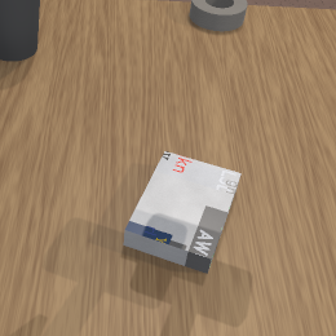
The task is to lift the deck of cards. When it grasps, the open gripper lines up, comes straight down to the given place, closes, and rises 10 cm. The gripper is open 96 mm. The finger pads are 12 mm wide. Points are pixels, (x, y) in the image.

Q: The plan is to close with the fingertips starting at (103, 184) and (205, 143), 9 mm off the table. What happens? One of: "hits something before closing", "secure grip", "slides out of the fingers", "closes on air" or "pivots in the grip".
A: slides out of the fingers
